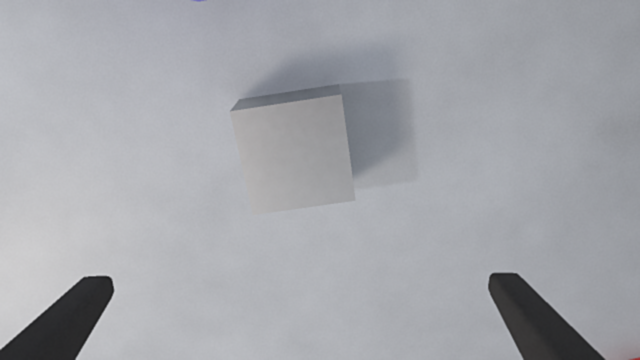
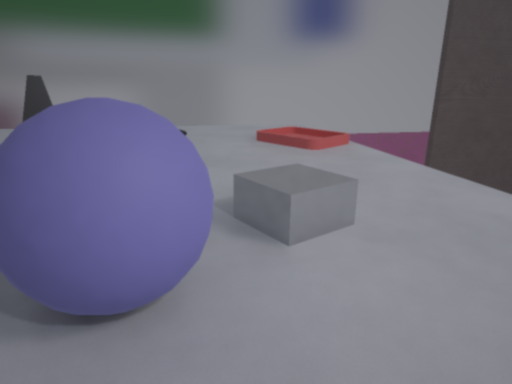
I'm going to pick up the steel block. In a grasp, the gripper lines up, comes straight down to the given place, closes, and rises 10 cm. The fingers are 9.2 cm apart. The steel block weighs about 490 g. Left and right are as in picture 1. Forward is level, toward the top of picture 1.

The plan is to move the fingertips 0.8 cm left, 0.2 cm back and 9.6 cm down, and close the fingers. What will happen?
The fingers miss it, and close on air.

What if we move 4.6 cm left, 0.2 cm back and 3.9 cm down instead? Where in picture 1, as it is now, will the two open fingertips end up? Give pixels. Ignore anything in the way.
(19, 221) and (303, 219)
